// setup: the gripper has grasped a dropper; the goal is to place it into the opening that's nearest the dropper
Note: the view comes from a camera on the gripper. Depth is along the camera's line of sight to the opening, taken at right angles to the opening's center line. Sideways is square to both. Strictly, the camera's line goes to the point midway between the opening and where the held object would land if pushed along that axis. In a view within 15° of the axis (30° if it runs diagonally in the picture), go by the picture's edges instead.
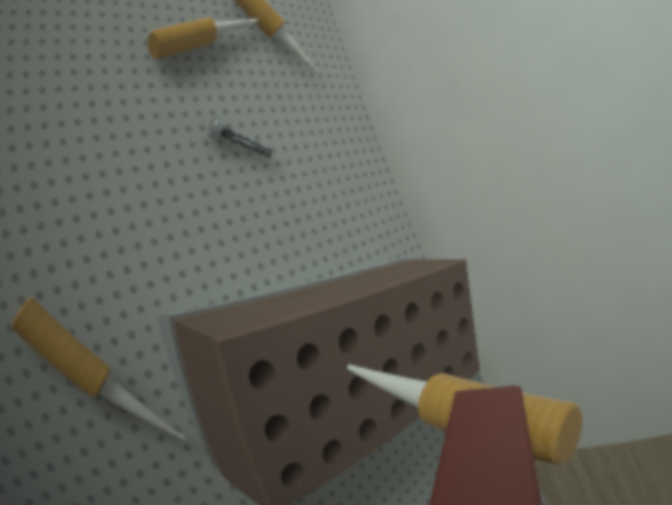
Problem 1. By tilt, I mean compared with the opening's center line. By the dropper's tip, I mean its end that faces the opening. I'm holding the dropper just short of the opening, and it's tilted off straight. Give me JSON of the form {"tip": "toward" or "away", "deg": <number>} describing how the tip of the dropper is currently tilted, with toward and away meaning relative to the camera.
{"tip": "away", "deg": 5}
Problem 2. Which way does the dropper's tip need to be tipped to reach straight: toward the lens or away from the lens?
Toward the lens, by 5°.
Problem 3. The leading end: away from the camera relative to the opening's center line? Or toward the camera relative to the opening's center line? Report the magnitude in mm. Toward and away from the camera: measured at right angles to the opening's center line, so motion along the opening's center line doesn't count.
0 mm
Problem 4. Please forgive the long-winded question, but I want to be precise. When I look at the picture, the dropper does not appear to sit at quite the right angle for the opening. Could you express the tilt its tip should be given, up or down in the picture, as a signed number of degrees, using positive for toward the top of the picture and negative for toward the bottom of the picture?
-5°
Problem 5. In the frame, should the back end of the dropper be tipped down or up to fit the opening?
up
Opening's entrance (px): (308, 357)
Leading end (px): (349, 367)
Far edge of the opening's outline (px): (319, 360)
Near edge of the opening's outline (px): (297, 353)
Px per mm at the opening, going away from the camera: 2.0
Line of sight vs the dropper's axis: 39°
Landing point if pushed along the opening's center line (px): (309, 356)
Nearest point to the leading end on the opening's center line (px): (348, 368)
